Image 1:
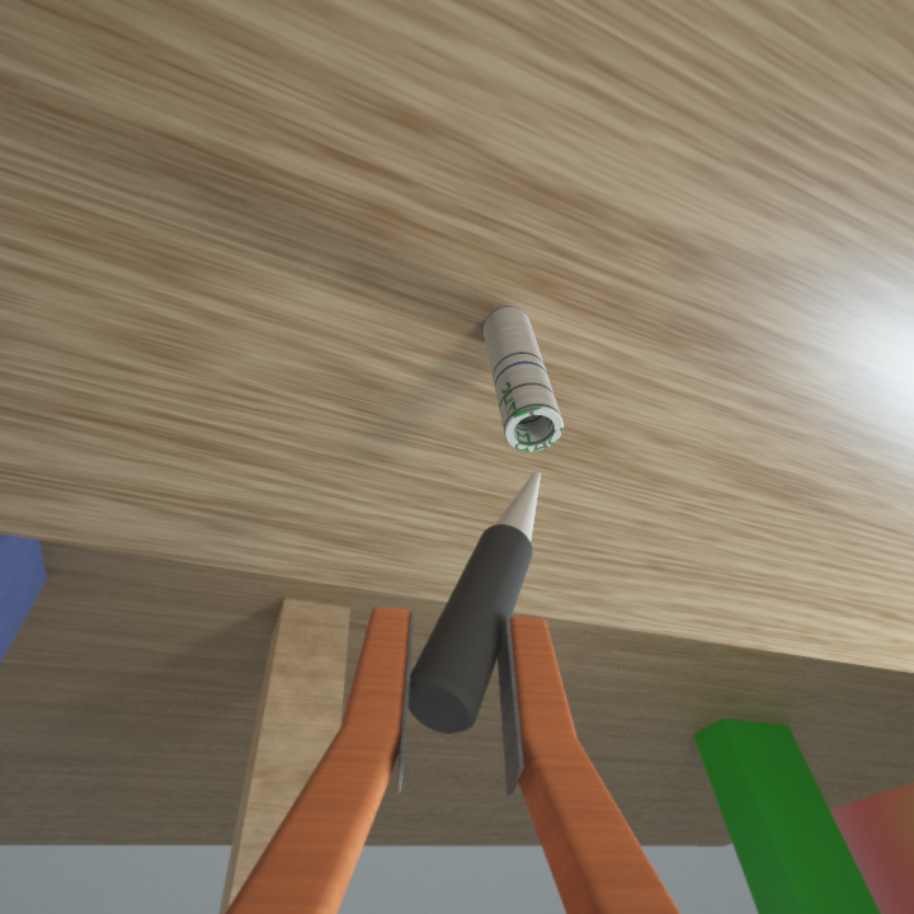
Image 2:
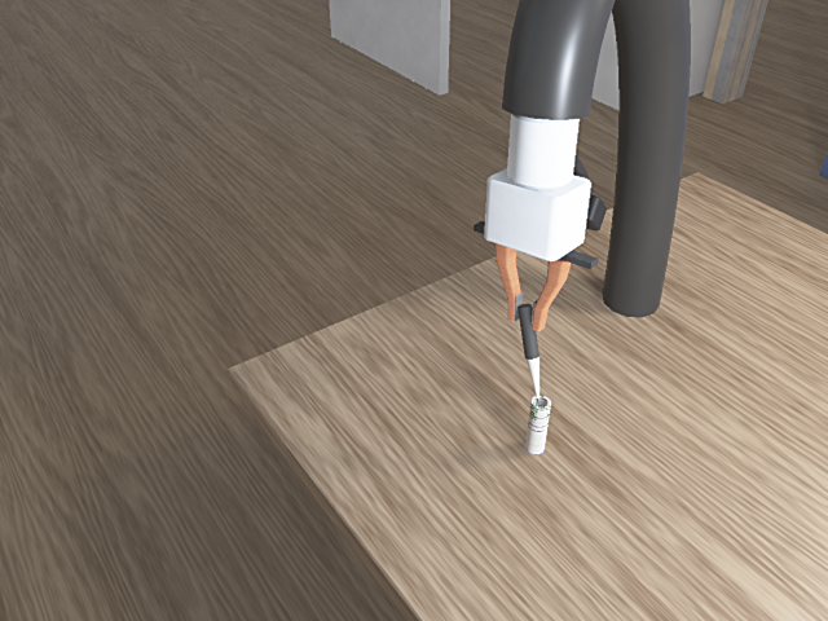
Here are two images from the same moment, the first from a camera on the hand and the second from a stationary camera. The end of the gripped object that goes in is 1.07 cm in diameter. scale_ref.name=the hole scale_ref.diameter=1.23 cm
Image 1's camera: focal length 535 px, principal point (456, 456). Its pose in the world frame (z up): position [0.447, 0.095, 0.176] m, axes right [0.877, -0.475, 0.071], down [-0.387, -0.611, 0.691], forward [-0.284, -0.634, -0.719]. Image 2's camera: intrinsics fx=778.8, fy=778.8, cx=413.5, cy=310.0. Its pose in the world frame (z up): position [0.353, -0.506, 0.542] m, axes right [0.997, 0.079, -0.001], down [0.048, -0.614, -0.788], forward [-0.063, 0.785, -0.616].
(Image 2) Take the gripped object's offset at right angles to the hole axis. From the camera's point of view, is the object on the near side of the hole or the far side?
The near side.

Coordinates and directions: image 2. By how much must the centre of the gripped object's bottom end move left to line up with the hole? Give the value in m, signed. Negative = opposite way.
-0.0029

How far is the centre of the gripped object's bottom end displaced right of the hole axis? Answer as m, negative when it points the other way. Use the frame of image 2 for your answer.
-0.0029

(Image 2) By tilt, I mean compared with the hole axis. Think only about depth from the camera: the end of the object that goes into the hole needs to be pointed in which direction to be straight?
Away from the camera

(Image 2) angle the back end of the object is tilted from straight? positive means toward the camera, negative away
-24°
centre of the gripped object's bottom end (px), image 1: (536, 474)
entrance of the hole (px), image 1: (534, 430)
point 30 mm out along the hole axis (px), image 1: (554, 508)
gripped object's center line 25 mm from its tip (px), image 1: (517, 519)
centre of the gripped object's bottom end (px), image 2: (538, 398)
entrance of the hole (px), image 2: (541, 401)
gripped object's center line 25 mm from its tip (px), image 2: (534, 370)
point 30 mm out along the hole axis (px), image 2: (544, 376)
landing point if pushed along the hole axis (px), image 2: (536, 406)
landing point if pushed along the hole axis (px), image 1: (530, 449)
